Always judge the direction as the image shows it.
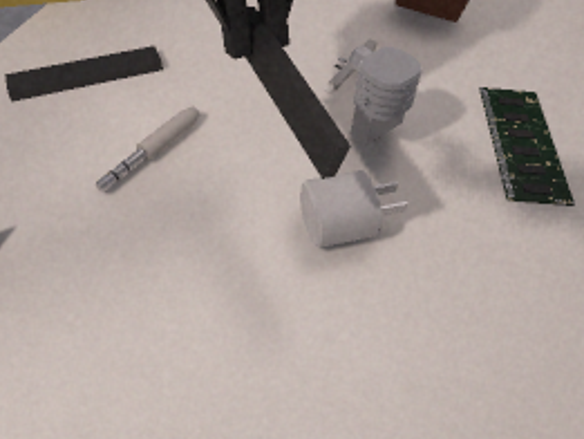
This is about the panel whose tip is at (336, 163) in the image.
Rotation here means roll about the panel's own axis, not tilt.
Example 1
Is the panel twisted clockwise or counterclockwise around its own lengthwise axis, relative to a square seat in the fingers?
clockwise
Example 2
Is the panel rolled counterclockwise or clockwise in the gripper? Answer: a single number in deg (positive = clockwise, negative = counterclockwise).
11
